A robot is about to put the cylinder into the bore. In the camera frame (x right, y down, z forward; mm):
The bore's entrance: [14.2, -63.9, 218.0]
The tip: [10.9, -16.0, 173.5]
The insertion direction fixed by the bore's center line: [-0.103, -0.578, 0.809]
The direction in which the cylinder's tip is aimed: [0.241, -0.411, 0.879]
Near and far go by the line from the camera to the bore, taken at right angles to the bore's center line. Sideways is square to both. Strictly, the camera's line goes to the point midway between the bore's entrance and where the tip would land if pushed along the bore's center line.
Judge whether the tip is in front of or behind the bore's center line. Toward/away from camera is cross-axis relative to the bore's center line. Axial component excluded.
behind

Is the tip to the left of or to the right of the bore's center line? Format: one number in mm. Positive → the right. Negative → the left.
-14.0

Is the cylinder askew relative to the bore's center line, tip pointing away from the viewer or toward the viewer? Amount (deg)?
17° away

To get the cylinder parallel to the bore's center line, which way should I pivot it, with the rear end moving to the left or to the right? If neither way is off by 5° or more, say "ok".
right
